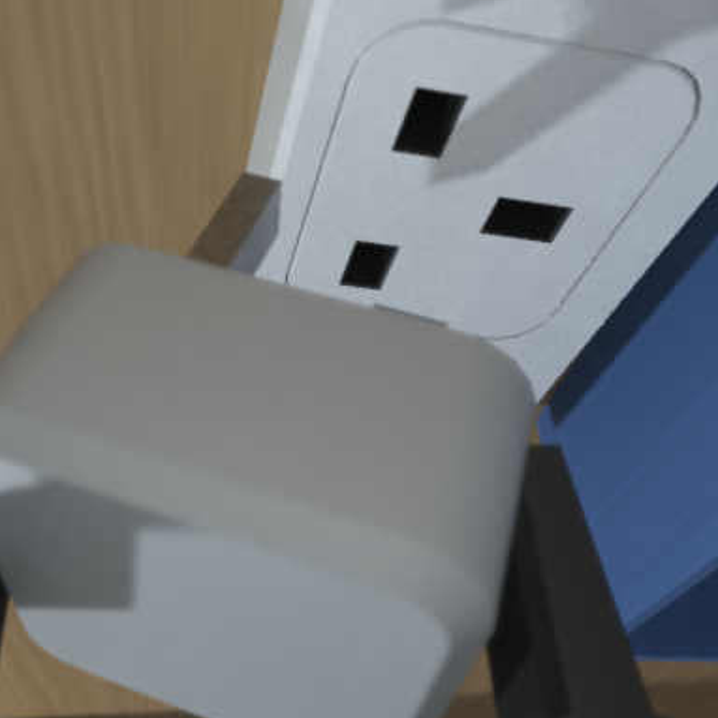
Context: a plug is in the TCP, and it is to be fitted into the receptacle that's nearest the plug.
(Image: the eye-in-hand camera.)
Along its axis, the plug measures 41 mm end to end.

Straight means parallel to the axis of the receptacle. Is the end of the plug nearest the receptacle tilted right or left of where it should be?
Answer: right

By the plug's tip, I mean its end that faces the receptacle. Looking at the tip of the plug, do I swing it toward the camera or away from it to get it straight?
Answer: Toward

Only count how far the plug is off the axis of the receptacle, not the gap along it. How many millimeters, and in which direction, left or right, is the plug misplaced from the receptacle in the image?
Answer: 16.0 mm, left

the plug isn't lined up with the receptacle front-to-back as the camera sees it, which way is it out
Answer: forward, toward the camera

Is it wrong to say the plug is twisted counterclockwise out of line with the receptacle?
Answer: No
